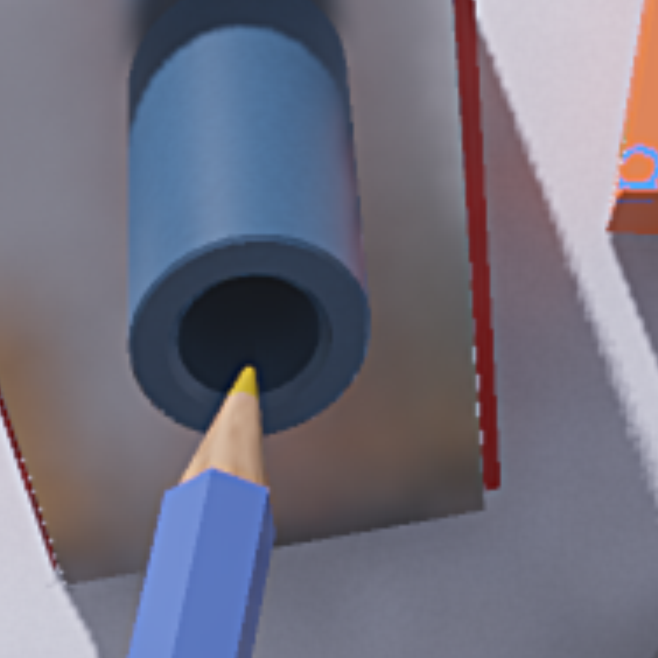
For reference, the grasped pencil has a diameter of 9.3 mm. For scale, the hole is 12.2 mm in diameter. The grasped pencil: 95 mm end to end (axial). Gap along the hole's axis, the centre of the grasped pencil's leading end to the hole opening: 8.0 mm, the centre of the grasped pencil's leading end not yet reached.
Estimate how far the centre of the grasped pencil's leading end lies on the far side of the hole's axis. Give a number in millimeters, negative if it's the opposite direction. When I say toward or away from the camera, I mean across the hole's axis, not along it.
-3.8

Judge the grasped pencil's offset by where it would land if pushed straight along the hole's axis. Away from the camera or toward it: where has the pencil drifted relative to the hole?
Toward it

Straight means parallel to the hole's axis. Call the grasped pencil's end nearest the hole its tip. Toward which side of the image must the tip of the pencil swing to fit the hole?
Left

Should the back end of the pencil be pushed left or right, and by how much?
Right, 10.0°

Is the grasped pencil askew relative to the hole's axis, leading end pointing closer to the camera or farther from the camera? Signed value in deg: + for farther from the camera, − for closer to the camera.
0.0

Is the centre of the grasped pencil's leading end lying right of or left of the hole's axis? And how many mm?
0.1 mm left

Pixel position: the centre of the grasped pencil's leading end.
(249, 372)

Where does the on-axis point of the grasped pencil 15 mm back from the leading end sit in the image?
(221, 506)

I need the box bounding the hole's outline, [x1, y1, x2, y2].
[177, 283, 321, 402]

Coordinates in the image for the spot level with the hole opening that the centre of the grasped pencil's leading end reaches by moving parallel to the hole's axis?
(245, 306)

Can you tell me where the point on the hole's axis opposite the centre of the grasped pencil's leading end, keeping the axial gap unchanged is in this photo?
(252, 410)
